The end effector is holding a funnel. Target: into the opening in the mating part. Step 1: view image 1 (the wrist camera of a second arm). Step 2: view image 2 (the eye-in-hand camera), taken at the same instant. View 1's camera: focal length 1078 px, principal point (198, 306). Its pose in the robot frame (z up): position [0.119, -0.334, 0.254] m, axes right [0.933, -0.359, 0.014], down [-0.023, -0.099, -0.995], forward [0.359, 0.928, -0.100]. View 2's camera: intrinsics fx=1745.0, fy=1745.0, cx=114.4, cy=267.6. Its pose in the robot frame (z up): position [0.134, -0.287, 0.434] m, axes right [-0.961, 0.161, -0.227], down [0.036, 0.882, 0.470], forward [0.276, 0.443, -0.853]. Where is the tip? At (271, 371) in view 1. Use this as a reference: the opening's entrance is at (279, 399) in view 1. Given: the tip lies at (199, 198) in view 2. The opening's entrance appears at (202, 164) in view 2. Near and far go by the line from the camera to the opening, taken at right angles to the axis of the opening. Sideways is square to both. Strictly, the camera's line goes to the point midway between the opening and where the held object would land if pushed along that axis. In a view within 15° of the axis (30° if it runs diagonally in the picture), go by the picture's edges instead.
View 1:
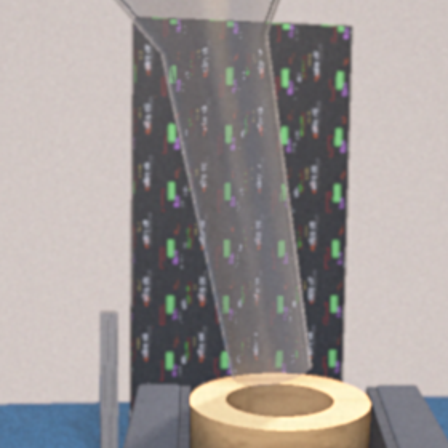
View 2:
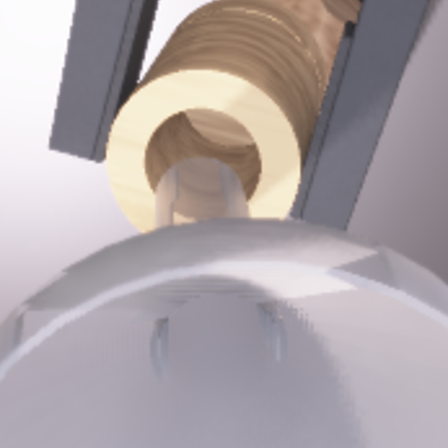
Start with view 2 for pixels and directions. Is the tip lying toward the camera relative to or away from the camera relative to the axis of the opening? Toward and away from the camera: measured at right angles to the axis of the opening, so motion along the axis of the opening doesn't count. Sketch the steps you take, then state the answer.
View 2: tip at (199, 198), opening at (202, 164)
View 1: tip at (271, 371), opening at (279, 399)
Let g be the gap along the axis, d the offset away from view 2's camera, and s the offset to the right in view 2
s ≈ 1.5 mm
In view 2 it looks 4.3 mm out along the axis: 0.34 g + 0.94 d - 0.01 s = 4.3
In view 1 it looks 4.2 mm out along the axis: 0.95 g + 0.31 d + 0.02 s = 4.2
Solving: g = 3.3 mm, d = 3.4 mm
Answer: Away
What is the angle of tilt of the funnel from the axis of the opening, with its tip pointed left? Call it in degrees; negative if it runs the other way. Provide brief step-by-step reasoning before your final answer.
Tip at (199, 198)
50 mm back along its center line: (219, 357)
If it were straight, that would be at (133, 351)
The difference has a component of 81.4 px right
At about 9.38 px/mm, that's 81.4 / 9.38 = 8.7 mm
Its rear end leans asin(8.7 / 50) = 10° that way, so its tip points left
Answer: 10
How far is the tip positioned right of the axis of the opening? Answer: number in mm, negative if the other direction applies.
1.5
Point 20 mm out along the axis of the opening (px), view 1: (282, 265)
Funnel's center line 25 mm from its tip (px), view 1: (242, 207)
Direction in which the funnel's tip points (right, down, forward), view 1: [0.18, 0.95, 0.26]
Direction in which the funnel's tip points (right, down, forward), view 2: [0.00, -0.37, 0.93]
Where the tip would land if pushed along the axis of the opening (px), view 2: (203, 191)
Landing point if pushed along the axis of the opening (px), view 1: (271, 392)
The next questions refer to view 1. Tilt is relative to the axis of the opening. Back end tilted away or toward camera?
toward
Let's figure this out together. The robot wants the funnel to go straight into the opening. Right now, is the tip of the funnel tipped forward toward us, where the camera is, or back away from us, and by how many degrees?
Back away from us, 3 degrees.
